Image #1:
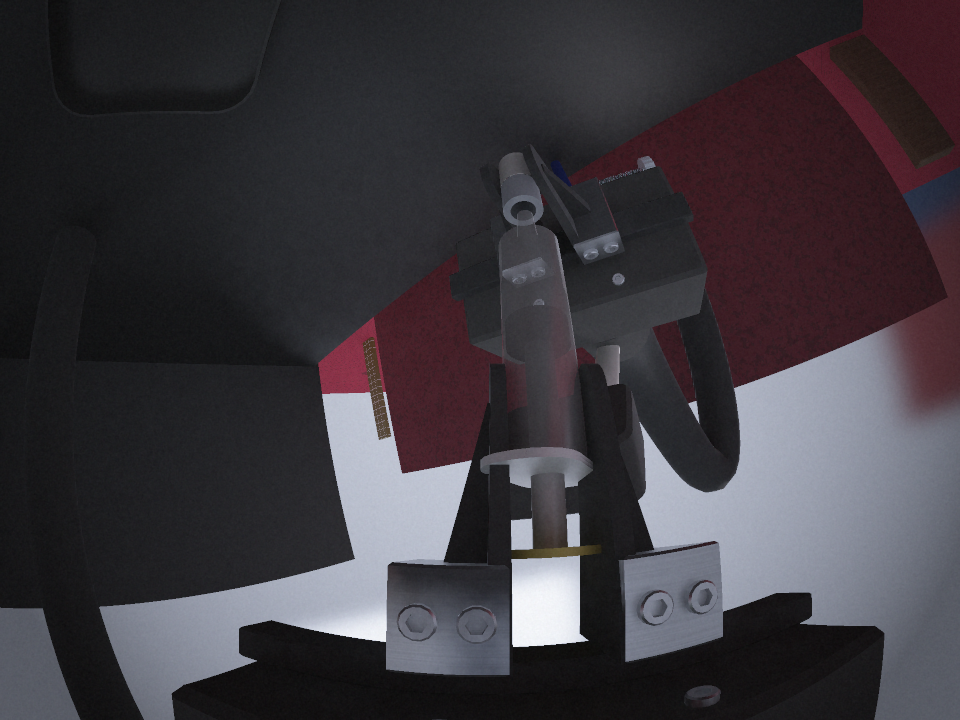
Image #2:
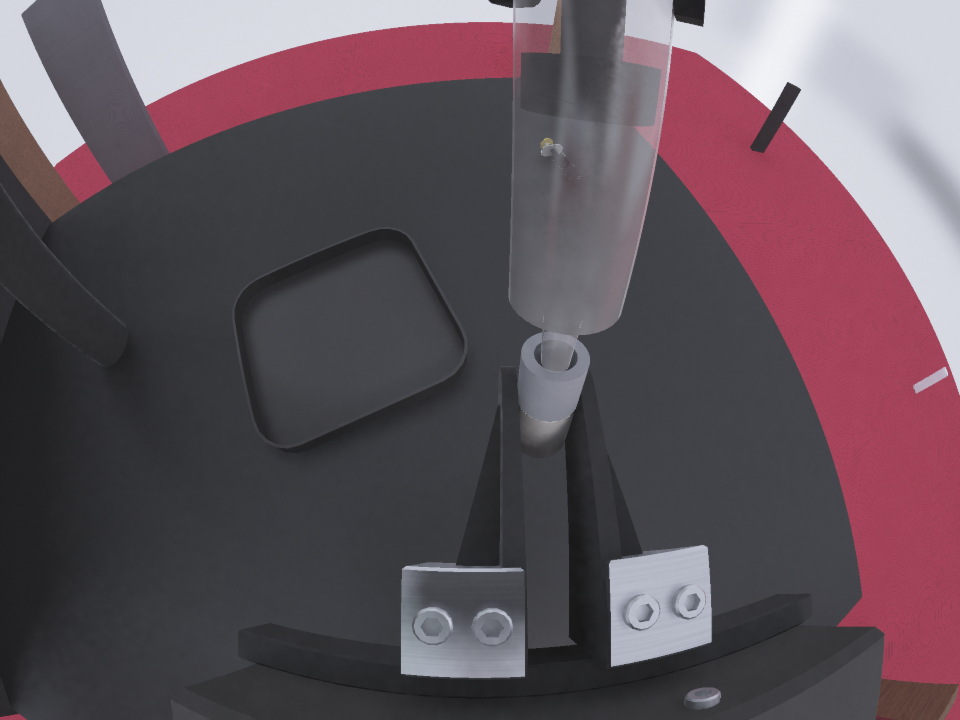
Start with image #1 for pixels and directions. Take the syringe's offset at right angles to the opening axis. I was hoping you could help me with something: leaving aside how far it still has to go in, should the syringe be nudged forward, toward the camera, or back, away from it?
forward

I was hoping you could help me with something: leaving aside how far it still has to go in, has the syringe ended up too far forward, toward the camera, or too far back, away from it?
back

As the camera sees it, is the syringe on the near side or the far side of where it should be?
the far side
